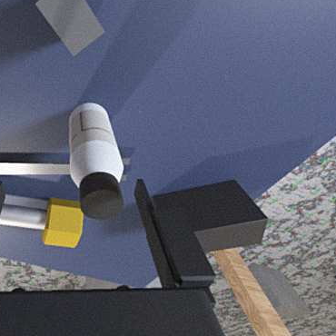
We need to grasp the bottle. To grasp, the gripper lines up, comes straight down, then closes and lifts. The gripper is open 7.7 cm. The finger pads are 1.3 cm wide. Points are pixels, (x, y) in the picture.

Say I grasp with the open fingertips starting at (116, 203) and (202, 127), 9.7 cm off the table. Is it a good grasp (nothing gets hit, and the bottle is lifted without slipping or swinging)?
No
